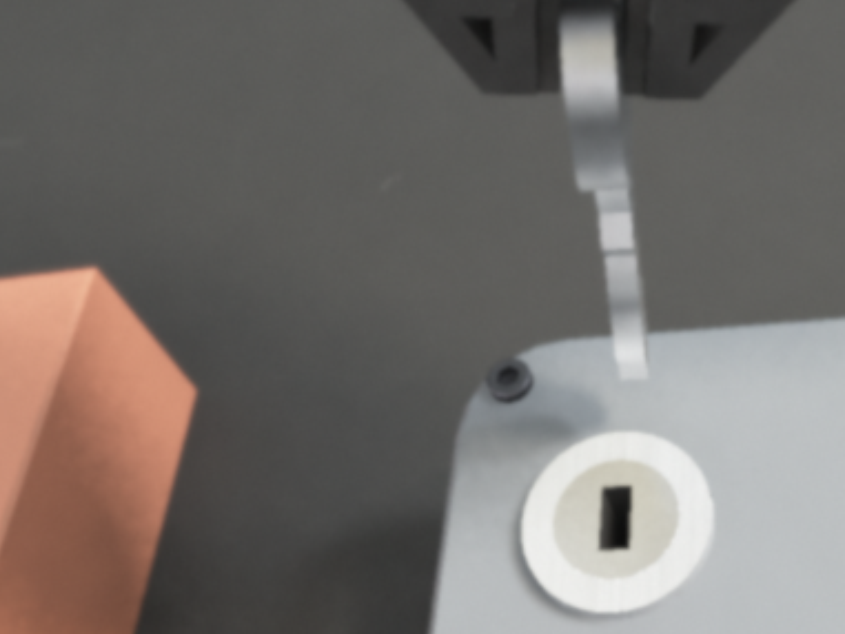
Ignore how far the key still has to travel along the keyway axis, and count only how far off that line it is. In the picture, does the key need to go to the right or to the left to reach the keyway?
It needs to go to the left.
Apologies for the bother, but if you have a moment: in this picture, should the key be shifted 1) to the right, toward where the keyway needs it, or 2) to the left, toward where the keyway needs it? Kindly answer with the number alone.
2
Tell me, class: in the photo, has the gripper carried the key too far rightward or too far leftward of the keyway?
It has carried it too far rightward.
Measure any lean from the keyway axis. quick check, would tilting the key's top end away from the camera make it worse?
yes
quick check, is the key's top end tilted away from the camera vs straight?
yes
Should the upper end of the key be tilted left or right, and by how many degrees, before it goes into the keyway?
Left, 8.2 degrees
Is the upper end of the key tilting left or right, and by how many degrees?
Right, 8.2 degrees
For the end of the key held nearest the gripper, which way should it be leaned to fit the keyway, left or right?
left
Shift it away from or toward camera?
Toward
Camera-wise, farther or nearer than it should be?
Farther
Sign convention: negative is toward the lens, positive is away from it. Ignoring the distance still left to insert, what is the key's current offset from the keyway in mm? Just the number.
9.2
